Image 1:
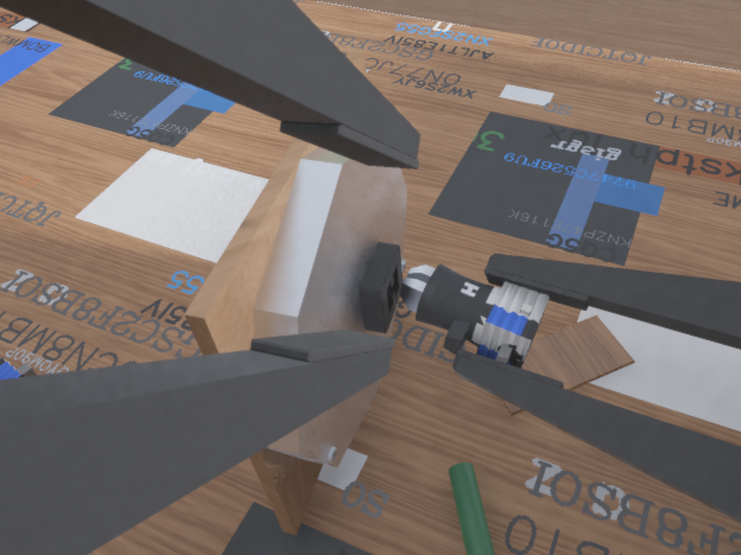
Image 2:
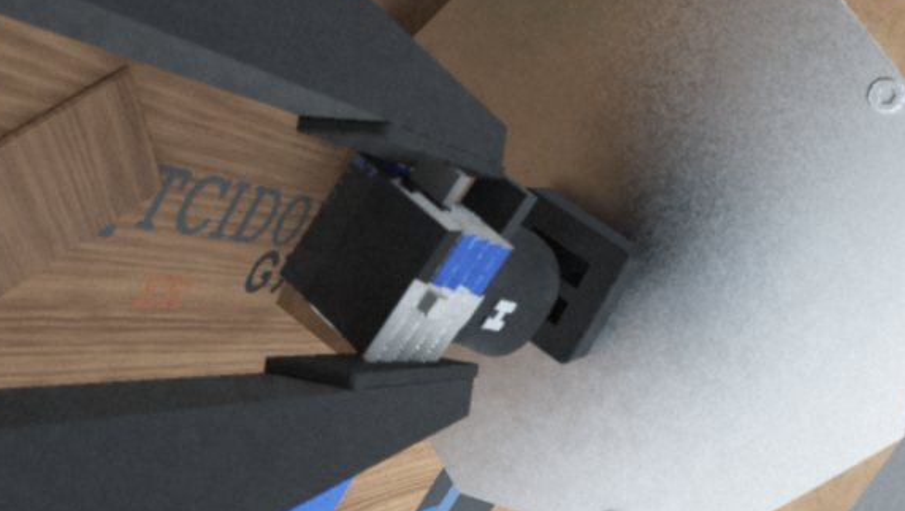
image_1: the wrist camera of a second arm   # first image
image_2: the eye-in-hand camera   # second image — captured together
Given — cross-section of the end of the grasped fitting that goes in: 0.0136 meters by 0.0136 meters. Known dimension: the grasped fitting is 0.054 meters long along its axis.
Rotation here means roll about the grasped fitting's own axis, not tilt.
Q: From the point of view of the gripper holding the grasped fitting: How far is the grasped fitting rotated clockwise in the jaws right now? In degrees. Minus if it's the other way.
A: 28

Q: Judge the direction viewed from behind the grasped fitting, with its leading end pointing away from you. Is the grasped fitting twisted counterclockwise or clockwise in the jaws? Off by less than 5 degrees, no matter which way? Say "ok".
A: Clockwise

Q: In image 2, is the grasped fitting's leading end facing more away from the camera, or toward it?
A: Away

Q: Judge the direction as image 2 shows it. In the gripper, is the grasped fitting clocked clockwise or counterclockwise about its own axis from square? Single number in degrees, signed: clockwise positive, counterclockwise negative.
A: 28

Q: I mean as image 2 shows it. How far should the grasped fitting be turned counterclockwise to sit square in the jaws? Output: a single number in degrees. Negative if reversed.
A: 28
